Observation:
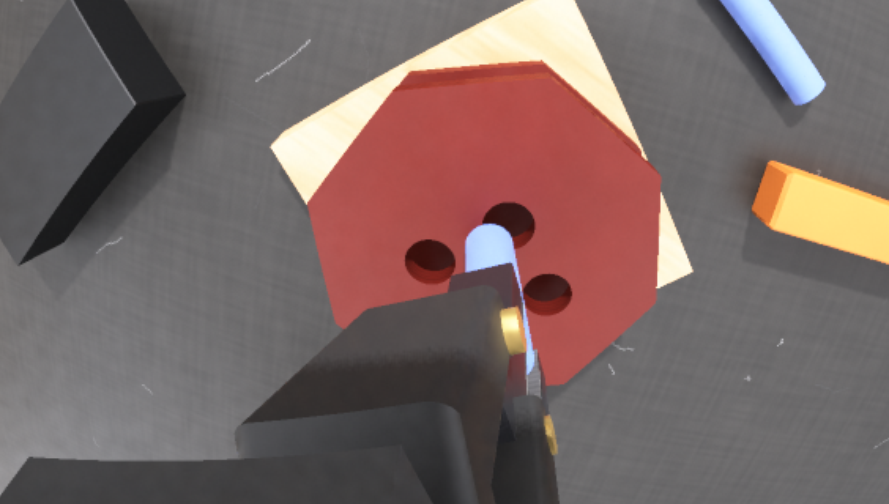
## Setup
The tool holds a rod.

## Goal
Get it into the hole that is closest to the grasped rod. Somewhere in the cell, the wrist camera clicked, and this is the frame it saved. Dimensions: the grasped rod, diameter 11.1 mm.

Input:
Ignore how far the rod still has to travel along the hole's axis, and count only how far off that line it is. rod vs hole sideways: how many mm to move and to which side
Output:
4 mm, right
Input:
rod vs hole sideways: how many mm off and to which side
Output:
4 mm, left
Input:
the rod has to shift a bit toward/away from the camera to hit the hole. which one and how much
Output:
toward, 5 mm
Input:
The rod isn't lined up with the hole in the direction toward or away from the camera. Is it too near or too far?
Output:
Too far
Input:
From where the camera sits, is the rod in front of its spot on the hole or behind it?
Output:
behind
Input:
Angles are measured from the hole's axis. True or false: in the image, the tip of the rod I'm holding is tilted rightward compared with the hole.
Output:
False
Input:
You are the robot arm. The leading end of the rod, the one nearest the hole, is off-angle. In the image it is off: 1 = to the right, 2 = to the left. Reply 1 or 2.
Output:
2
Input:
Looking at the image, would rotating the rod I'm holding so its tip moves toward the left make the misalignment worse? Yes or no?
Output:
Yes
